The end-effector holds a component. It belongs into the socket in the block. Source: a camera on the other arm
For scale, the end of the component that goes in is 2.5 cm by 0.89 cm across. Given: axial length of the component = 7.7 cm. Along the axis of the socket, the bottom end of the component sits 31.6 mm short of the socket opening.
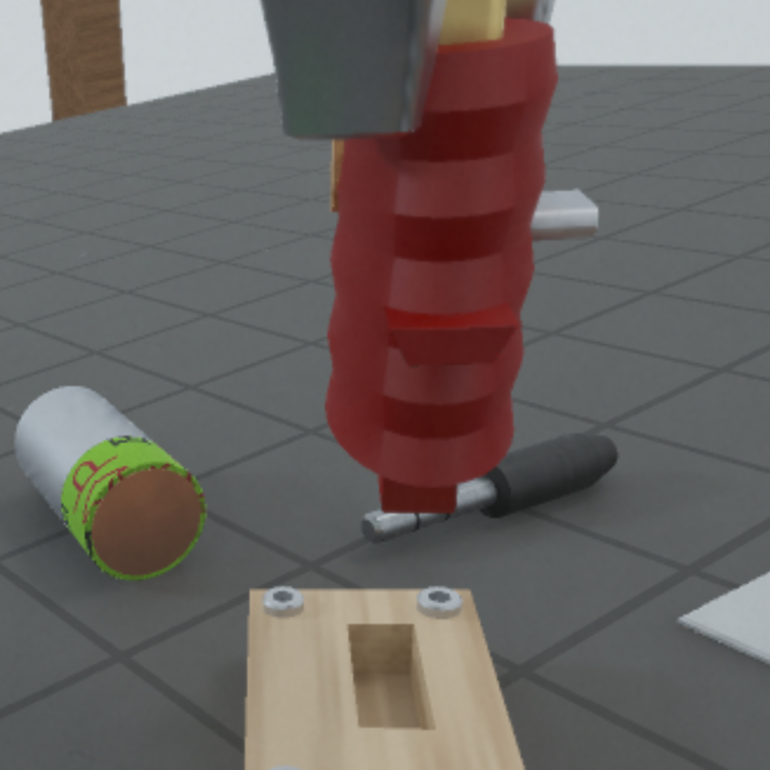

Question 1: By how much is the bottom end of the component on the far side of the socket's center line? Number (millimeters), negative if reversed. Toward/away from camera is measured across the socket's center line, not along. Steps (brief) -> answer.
Leading end at (410, 474), socket at (388, 672)
Gap along the axis ≈ 31.6 mm
Pushed straight in, it lands at (398, 662)
Its miss has a component of 10.8 px away from the camera
Scale that way ≈ 3.88 px/mm
Offset = 10.8 / 3.88 = 2.8 mm
Answer: 2.8
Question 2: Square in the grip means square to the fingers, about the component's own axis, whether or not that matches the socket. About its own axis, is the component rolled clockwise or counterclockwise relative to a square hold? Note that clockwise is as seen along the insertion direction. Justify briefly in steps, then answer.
Across its leading end, its midline runs from (377, 473) to (443, 474)
Square in the fingers, that would run from (379, 469) to (441, 479)
So it's rolled about 22° counterclockwise
Answer: Counterclockwise
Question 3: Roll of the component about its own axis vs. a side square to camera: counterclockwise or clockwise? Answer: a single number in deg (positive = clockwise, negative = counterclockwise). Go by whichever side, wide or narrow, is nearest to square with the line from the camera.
-6
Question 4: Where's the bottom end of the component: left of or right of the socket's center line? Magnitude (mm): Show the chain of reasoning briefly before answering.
Leading end at (410, 474), socket at (388, 672)
Gap along the axis ≈ 31.6 mm
Pushed straight in, it lands at (398, 662)
Its miss has a component of 9.9 px right
Scale that way ≈ 7.08 px/mm
Offset = 9.9 / 7.08 = 1.4 mm
Answer: 1.4 mm right
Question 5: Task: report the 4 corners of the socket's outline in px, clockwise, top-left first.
(347, 623), (413, 624), (435, 729), (358, 727)
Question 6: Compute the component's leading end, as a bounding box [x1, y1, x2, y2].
[373, 439, 452, 513]
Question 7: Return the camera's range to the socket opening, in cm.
16.9 cm
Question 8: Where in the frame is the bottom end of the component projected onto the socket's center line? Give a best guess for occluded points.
(398, 482)
